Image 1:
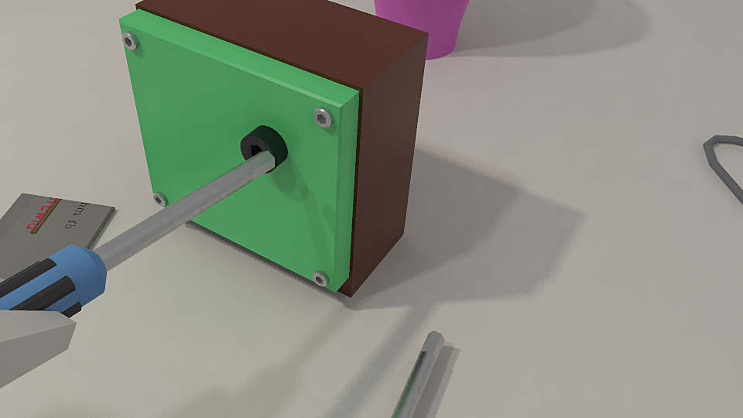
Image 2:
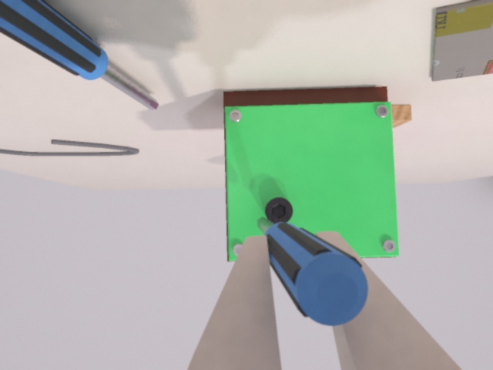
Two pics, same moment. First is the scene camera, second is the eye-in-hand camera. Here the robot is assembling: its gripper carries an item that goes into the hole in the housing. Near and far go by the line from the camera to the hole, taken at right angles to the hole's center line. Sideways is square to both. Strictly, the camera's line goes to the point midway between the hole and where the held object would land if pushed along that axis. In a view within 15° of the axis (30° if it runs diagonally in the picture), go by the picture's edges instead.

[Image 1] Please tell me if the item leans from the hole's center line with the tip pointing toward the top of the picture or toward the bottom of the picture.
down

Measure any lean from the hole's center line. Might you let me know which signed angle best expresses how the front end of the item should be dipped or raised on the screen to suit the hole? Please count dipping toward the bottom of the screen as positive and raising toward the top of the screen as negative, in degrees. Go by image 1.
-6.6°

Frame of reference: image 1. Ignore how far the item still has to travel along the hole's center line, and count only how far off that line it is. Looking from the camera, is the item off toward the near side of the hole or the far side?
Near side

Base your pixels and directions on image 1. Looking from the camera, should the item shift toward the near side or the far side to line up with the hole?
Far side
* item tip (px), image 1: (268, 158)
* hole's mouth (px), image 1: (257, 154)
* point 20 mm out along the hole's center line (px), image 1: (216, 188)
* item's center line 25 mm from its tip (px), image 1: (208, 195)
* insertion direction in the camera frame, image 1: [0.51, -0.55, 0.66]
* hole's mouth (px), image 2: (279, 210)
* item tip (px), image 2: (262, 222)
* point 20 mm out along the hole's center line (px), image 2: (282, 210)
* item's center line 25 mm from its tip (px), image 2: (268, 228)
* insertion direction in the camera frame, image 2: [0.01, 0.07, 1.00]
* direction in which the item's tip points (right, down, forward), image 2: [-0.07, -0.01, 1.00]
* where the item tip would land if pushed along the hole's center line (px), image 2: (262, 222)
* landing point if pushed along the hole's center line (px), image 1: (279, 150)
